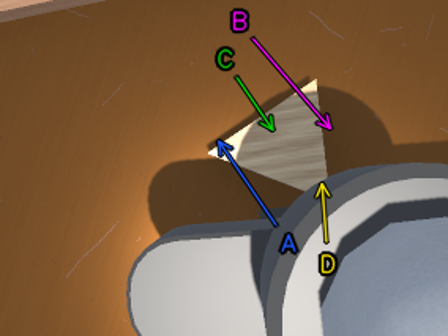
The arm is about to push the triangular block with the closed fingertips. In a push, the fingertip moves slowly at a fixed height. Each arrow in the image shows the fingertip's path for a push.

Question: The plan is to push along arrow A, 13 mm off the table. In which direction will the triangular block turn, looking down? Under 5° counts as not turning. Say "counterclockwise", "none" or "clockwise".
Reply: clockwise

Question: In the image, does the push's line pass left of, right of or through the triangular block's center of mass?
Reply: Left of it

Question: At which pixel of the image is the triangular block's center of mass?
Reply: (282, 145)

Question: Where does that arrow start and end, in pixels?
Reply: From (276, 225) to (218, 141)
